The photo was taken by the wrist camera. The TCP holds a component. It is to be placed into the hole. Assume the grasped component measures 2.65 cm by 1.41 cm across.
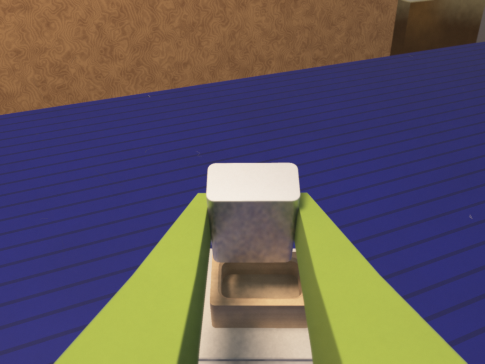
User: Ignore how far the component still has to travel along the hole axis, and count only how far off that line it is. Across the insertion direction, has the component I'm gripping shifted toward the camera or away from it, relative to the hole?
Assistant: It has shifted away from the camera.
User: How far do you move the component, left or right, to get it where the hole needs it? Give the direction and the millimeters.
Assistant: 3 mm right
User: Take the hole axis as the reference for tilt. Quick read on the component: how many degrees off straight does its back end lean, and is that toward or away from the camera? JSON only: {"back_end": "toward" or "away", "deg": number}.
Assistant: {"back_end": "toward", "deg": 7.2}
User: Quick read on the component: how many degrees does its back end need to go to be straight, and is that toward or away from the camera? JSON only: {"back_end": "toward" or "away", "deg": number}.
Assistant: {"back_end": "away", "deg": 7.2}
